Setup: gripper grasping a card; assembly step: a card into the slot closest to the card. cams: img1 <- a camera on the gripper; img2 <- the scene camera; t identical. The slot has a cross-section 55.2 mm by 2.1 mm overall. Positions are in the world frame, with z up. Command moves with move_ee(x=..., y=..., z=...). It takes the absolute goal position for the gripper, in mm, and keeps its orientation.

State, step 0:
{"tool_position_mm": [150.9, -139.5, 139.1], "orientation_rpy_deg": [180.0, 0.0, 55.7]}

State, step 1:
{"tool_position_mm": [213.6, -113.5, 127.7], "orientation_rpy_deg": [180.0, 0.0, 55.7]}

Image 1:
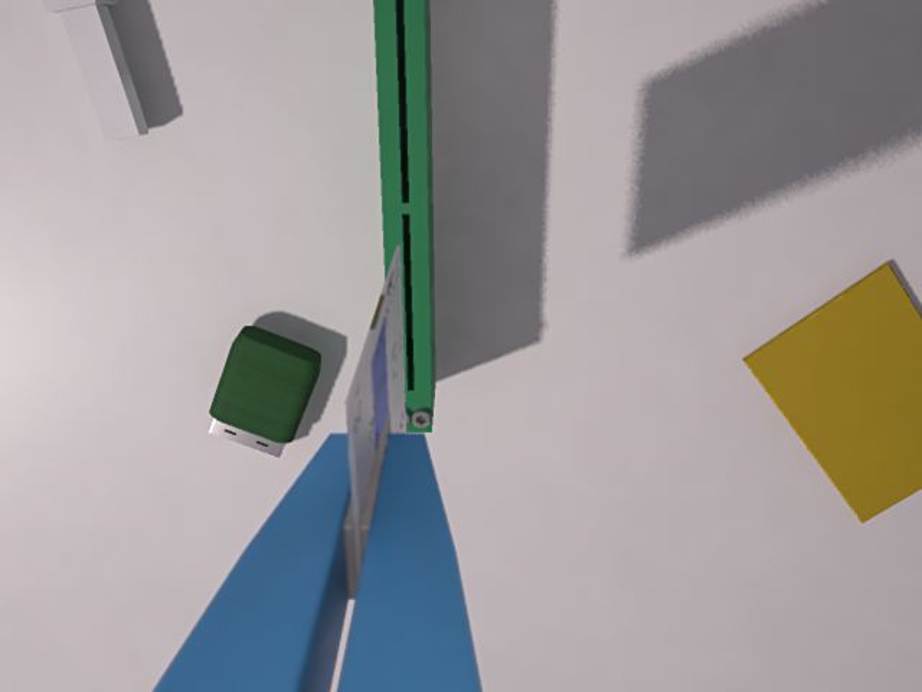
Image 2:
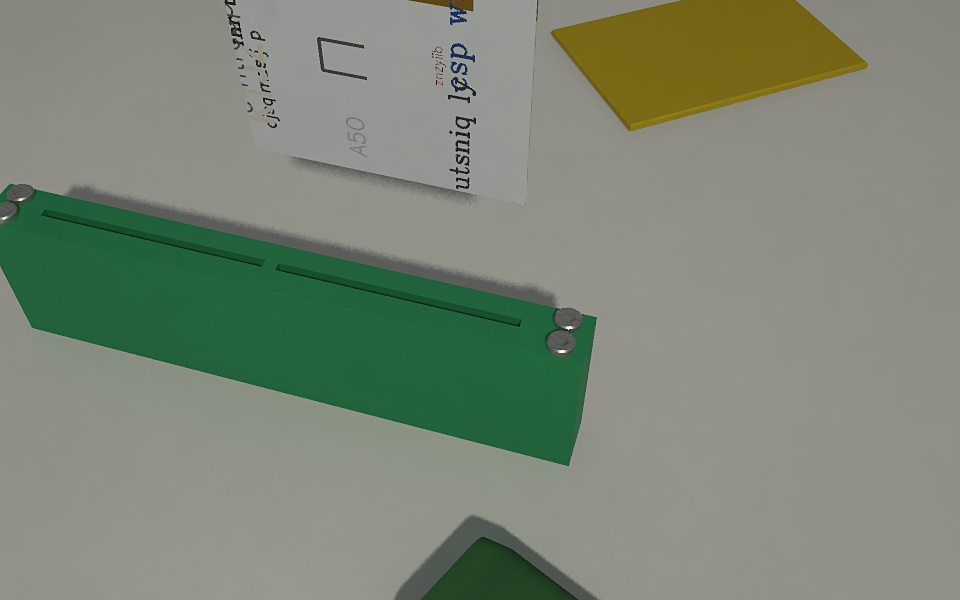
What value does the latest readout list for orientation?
[180.0, 0.0, 55.7]
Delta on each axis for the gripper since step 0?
[62.7, 26.0, -11.4]
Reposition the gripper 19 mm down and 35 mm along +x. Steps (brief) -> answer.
Now at [213.6, -113.5, 127.7]
Move by [35.0, 0.0, -19.0]
x: 213.6 + 35.0 = 248.6
y: -113.5 + 0.0 = -113.5
z: 127.7 - 19.0 = 108.7
Answer: move_ee(x=248.6, y=-113.5, z=108.7)
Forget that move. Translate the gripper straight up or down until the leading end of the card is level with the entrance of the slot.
move_ee(x=213.6, y=-113.5, z=94.6)
